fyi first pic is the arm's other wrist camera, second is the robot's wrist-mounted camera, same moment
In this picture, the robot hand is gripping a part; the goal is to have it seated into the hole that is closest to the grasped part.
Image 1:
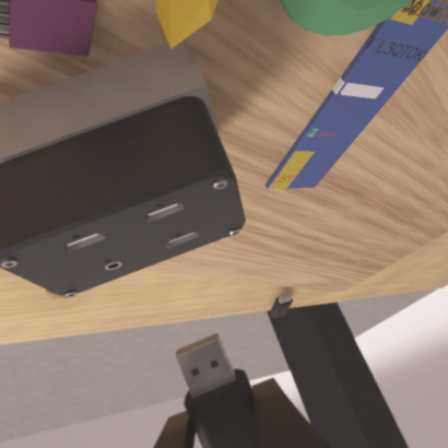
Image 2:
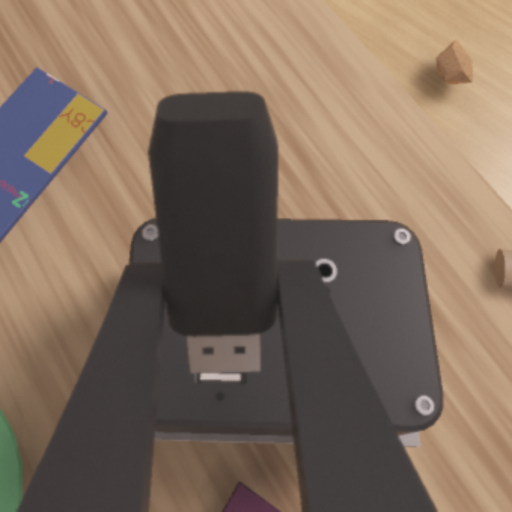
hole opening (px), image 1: (164,212)
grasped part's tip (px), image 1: (196,344)
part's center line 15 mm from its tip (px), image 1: (218,396)
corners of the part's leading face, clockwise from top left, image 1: (176,349), (217,332), (217,338), (174,357)
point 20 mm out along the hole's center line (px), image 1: (182,270)
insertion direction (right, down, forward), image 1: [-0.33, -0.82, 0.46]
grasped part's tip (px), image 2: (224,362)
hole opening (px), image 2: (220,372)
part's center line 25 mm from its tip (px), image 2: (219,253)
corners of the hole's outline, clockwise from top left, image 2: (194,360), (247,361), (247,384), (193,383)
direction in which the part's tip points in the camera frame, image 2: [0.04, 0.86, 0.52]
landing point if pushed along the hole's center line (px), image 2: (226,390)
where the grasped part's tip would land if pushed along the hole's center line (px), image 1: (156,209)

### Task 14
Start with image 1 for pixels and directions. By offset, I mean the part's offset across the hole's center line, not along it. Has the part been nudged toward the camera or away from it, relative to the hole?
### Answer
Toward it

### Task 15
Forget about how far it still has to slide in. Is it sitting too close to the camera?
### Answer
Yes

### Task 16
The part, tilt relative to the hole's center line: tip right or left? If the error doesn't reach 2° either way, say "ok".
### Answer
left

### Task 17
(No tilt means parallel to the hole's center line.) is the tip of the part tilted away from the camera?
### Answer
no

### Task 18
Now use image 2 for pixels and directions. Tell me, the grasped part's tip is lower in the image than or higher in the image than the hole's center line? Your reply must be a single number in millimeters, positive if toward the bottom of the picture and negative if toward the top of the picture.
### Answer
4.1

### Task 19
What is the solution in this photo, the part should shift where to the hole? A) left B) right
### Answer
A

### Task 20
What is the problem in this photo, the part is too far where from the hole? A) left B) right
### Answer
B
